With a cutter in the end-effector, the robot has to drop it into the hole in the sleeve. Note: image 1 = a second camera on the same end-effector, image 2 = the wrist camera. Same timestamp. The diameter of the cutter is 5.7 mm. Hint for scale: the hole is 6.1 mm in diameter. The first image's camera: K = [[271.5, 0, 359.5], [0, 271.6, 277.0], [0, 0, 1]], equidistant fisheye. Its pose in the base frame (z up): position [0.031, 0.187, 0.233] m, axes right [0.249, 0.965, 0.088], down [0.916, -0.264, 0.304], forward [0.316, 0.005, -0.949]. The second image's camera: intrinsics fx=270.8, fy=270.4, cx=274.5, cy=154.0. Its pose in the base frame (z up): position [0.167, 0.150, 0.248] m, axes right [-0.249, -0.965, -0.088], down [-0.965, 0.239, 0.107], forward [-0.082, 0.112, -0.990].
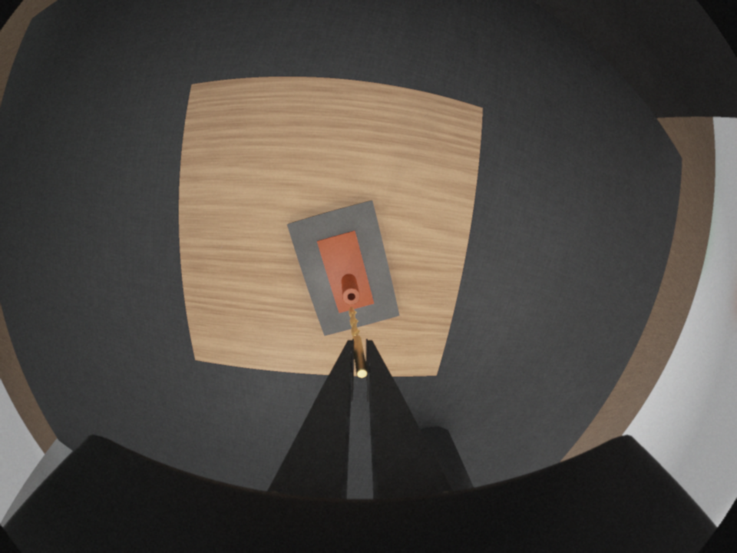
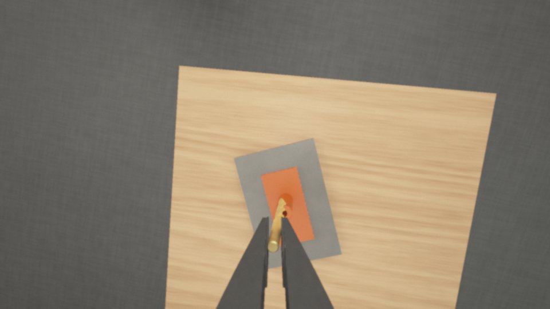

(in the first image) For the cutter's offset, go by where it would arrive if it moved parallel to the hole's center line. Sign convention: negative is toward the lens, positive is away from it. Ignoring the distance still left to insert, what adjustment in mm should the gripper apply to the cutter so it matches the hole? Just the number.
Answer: -9.8
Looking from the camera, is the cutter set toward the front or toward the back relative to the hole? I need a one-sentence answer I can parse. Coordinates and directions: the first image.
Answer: It is set toward the back.
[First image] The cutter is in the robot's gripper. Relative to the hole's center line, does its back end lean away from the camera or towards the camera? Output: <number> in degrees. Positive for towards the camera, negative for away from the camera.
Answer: 0
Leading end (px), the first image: (352, 309)
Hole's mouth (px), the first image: (351, 296)
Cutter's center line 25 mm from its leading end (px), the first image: (354, 325)
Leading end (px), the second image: (282, 201)
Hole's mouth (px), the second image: (283, 213)
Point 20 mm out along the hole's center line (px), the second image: (281, 223)
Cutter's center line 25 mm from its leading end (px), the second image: (280, 212)
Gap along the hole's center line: 1.3 mm
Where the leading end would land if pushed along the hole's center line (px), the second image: (282, 201)
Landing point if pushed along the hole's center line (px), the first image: (352, 308)
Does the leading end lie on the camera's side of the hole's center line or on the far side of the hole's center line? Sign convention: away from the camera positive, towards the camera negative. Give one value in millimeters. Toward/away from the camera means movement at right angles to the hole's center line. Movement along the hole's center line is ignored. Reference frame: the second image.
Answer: -9.6
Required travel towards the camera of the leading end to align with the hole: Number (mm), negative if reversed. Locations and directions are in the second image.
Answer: -9.6
